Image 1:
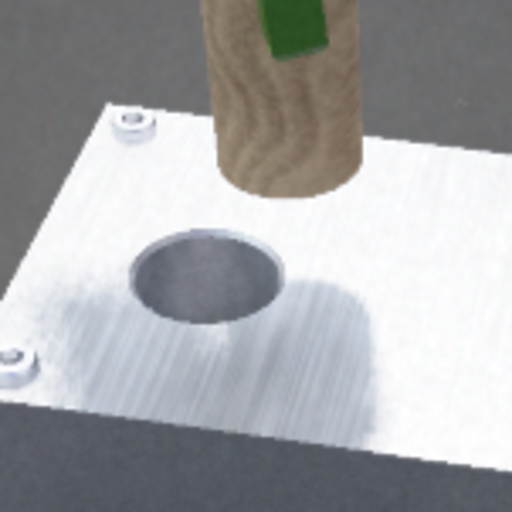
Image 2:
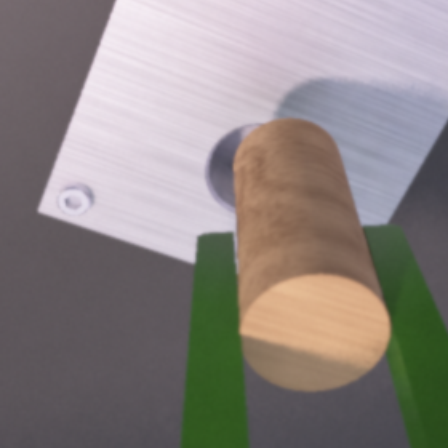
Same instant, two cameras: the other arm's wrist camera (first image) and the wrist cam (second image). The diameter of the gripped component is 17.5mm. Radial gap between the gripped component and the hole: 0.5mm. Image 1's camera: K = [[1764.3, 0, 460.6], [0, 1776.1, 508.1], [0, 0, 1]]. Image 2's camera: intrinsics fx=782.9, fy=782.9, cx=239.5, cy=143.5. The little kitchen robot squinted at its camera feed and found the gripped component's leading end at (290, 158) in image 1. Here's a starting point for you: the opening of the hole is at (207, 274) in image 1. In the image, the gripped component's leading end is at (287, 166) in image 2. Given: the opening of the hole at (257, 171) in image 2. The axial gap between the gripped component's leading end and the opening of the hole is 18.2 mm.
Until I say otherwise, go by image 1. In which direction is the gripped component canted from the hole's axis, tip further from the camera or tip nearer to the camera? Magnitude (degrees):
1° nearer

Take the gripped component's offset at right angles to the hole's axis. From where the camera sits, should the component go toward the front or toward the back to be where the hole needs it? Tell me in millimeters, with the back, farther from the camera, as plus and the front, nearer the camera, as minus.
+1.8 mm

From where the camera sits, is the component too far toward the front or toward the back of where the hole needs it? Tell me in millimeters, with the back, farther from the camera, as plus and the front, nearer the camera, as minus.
-1.8 mm

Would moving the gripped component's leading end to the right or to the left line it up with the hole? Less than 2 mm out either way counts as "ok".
left

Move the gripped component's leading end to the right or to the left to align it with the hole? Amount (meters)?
0.0108 m left
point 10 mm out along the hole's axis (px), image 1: (203, 209)
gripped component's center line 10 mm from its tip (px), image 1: (285, 84)
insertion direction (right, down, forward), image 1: [-0.05, 0.71, 0.70]
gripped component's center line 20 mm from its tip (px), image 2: (298, 235)
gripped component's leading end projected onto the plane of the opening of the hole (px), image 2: (277, 121)
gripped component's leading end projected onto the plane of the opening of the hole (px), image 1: (292, 281)

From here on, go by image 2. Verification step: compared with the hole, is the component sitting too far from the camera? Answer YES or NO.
NO
